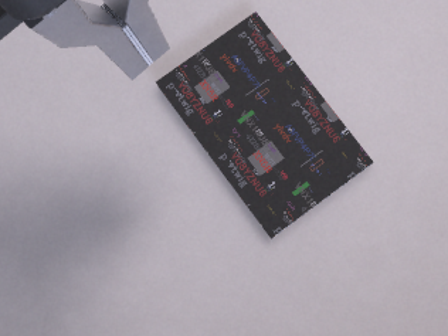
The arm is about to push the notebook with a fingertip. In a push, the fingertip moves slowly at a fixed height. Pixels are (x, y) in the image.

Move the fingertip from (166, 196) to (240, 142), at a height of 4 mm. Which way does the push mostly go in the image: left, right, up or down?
right

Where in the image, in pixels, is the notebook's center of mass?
(263, 123)

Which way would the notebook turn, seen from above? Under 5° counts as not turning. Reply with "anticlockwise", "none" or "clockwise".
none
